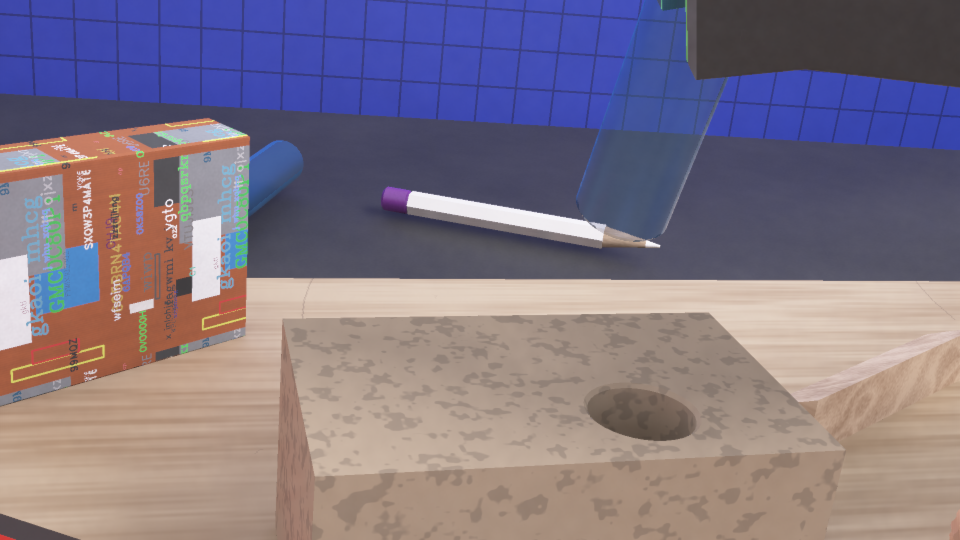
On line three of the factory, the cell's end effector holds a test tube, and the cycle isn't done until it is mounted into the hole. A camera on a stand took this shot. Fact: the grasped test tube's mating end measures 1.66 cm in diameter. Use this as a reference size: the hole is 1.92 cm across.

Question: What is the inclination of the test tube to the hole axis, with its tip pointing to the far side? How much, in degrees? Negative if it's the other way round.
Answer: 14
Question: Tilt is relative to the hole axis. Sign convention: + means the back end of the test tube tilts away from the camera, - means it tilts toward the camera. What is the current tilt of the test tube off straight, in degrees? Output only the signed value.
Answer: -14
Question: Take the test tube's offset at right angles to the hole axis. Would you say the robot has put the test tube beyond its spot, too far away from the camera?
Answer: Yes
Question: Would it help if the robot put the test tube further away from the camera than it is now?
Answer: No
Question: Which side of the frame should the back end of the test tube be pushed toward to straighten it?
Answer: Left
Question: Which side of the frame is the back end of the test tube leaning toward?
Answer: Right
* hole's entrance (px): (642, 410)
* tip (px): (619, 215)
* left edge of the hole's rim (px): (588, 401)
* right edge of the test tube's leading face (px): (660, 228)
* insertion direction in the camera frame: [-0.10, 0.92, 0.37]
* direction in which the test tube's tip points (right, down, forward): [-0.23, 0.77, 0.59]
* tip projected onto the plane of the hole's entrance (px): (596, 374)
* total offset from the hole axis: 14 mm
